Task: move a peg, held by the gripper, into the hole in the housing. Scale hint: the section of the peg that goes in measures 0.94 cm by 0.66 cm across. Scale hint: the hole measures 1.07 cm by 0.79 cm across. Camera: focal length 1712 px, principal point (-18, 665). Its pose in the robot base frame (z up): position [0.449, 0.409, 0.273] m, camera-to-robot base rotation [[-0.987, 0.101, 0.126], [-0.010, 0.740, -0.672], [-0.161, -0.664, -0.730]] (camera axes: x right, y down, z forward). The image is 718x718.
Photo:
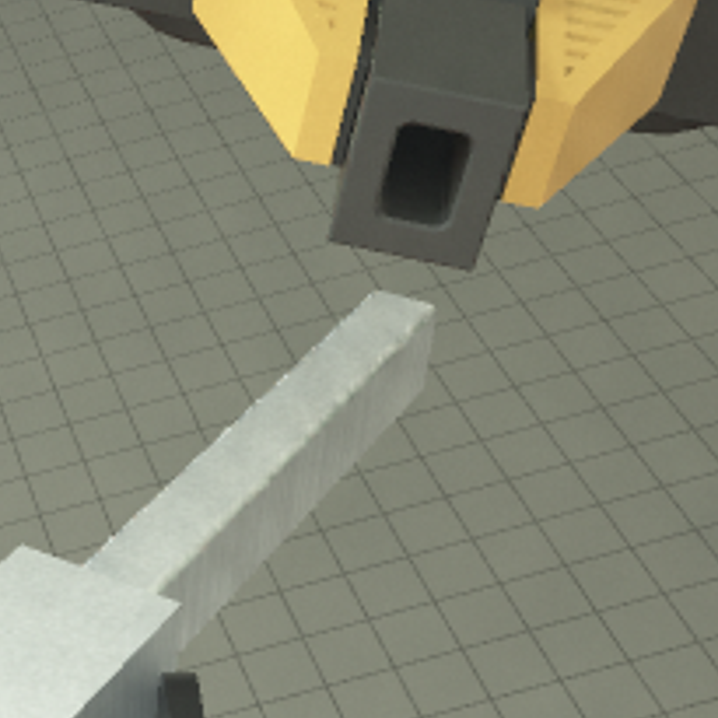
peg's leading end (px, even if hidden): (399, 339)
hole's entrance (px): (423, 177)
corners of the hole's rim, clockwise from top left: (400, 123), (475, 138), (446, 231), (373, 216)
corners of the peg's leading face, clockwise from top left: (379, 293), (433, 307), (419, 385), (367, 370)
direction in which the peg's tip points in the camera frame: [0.55, -0.52, 0.65]
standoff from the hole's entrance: 31.0 mm
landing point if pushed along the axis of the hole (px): (412, 201)
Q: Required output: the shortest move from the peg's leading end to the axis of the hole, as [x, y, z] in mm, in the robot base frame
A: [-1.2, -0.2, 2.6]
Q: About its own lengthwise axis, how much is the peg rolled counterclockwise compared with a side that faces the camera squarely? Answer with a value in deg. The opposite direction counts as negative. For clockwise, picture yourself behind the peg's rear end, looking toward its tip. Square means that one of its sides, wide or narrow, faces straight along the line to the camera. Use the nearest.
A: +32
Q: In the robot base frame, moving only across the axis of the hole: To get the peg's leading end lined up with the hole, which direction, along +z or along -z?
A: +z
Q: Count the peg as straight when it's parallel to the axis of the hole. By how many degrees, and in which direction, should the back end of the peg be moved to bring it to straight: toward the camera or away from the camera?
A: 3°, away from the camera
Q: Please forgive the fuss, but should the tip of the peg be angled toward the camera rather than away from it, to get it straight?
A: Yes
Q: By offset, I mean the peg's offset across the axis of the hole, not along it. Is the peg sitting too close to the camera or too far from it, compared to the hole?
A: Too far
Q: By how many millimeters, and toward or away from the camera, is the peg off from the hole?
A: 2.7 mm away from the camera.
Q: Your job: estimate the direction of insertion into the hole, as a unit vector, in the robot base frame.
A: [-0.19, -0.97, -0.16]
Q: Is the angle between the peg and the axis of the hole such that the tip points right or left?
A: right
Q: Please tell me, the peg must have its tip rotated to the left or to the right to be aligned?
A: To the left.
